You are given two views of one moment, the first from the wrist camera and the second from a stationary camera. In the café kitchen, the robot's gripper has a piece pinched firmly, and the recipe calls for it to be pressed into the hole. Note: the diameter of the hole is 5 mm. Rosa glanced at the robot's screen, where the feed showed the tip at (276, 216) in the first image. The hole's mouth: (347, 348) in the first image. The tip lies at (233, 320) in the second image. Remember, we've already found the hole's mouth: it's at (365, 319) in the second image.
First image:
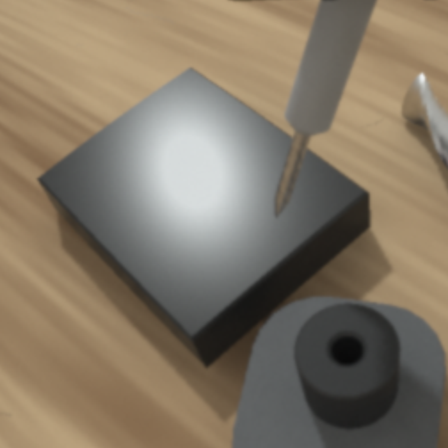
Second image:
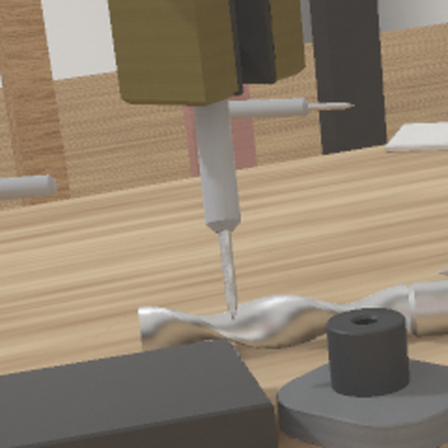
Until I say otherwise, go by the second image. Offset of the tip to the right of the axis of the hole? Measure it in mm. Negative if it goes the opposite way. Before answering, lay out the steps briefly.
Tip at (233, 320), hole at (365, 319)
Gap along the axis ≈ 1.5 mm
Pushed straight in, it lands at (234, 327)
Its miss has a component of 131.0 px left
Scale that way ≈ 4.92 px/mm
Offset = 131.0 / 4.92 = 26.6 mm
So: -26.6

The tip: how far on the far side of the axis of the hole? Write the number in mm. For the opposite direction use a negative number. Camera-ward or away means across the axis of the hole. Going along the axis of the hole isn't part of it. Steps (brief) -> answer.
The second image: tip at (233, 320), hole at (365, 319)
The first image: tip at (276, 216), hole at (347, 348)
Let g be the gap along the axis, d the offset away from the second image's camera, and s the offset to the right in the second image
s ≈ -26.7 mm
In the second image it looks 2.1 mm out along the axis: 0.95 g + 0.31 d + 0.01 s = 2.1
In the first image it looks -9.5 mm across the axis (right is positive): 0.89 d + 0.46 s = -9.5
Solving: g = 1.5 mm, d = 3.1 mm
So: 3.1

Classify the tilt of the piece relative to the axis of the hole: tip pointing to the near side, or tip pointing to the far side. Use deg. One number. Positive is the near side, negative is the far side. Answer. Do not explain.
25

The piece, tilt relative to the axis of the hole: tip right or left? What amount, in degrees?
Right, 1°
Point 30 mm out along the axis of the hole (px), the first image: (335, 234)
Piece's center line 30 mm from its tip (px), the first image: (326, 63)
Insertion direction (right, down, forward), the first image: [0.06, 0.44, 0.89]
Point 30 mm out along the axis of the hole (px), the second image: (354, 173)
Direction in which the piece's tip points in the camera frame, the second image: [0.11, 0.99, -0.02]
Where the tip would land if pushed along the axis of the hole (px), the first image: (277, 222)

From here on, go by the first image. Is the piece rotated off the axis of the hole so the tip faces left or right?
Left
